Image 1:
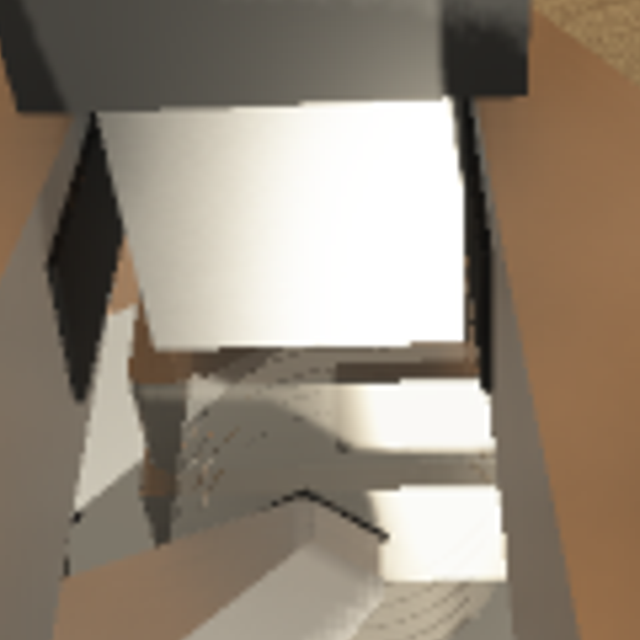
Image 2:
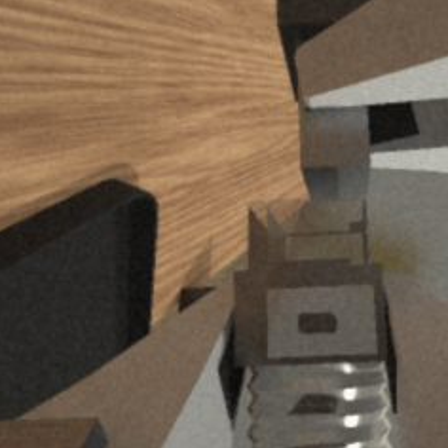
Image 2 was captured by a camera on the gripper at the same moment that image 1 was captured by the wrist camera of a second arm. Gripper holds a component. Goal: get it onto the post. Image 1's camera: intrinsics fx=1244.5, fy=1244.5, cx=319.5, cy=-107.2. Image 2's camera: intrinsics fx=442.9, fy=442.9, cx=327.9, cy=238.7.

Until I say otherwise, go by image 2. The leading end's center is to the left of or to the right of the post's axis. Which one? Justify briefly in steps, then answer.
Leading end at (312, 219), post at (337, 185)
Gap along the axis ≈ 6.8 mm
Pushed straight on, it lands at (311, 187)
Its miss has a component of 25.7 px to the left
Scale that way ≈ 4.85 px/mm
Offset = 25.7 / 4.85 = 5.3 mm
Answer: left
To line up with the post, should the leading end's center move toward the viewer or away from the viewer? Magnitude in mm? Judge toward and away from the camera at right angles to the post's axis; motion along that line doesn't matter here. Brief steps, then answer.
Image 2: leading end at (312, 219), post at (337, 185)
Image 1: leading end at (320, 266), post at (308, 269)
Let g be the gap along the axis, d the offset away from image 2's camera, and s the offset to the right in image 2
s ≈ -5.3 mm
In image 2 it looks 6.6 mm out along the axis: 0.94 g + 0.33 d + 0.01 s = 6.6
In image 1 it looks 1.0 mm across the axis (right is positive): 1.0 d - 0.07 s = 1.0
Solving: g = 6.9 mm, d = 0.6 mm
Answer: 0.6 mm toward
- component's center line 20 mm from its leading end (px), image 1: (334, 402)
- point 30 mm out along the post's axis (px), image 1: (332, 478)
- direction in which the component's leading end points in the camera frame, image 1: [-0.07, -0.80, -0.60]
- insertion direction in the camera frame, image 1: [-0.07, -0.80, -0.59]
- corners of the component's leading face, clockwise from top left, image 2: (245, 200), (366, 194), (362, 233), (274, 237)
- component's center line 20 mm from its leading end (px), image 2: (316, 319)
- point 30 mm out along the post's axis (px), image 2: (344, 334)
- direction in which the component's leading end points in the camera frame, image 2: [-0.04, -0.98, 0.21]
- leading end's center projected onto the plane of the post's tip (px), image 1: (314, 211)
